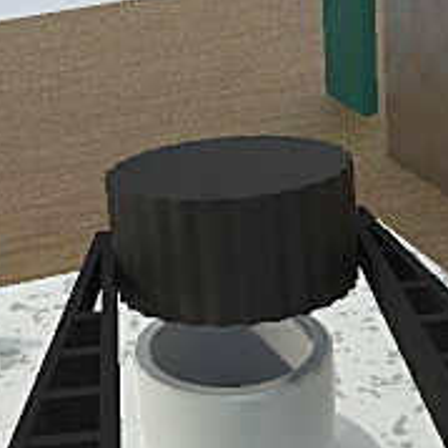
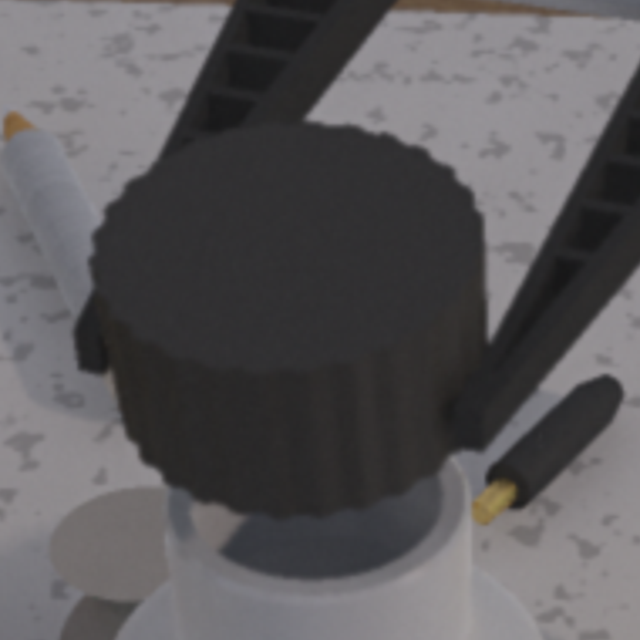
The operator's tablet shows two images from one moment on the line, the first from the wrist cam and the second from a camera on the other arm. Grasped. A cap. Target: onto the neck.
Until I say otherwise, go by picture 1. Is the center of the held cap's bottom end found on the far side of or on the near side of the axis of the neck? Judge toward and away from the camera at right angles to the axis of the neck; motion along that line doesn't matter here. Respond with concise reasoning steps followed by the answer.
Picture 1: leading end at [236, 279], neck at [230, 342]
Picture 2: leading end at [304, 386], neck at [317, 497]
Let g be the gap along the axis, d the offset away from picture 1's camera, and s the offset to the right in picture 1
s ≈ 1.8 mm
In picture 1 it looks 10.2 mm out along the axis: 0.87 g + 0.5 d = 10.2
In picture 2 it looks 11.8 mm out along the axis: 0.78 g - 0.56 d + 0.28 s = 11.8
Solving: g = 13.0 mm, d = -2.1 mm
So: near side

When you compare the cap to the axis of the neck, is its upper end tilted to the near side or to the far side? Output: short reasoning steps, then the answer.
If it were straight, the cap would be seen about 63° from end-on
It's seen about 70° from end-on
Its upper end leans 70 - 63 = 7° to the far side, so its leading end points to the near side
So: far side

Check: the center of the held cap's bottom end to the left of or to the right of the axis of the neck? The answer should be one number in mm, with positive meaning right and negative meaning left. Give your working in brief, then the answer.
Leading end at [236, 279], neck at [230, 342]
Gap along the axis ≈ 12.9 mm
Pushed straight on, it lands at [241, 348]
Its miss has a component of 10.8 px right
Scale that way ≈ 5.91 px/mm
Offset = 10.8 / 5.91 = 1.8 mm
So: 1.8
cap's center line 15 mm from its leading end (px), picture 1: [229, 192]
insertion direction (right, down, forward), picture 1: [0.11, 0.93, 0.34]
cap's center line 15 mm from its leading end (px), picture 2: [291, 275]
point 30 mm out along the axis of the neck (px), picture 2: [304, 263]
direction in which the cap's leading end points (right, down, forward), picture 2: [0.03, 0.62, 0.78]
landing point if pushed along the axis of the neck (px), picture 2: [310, 482]
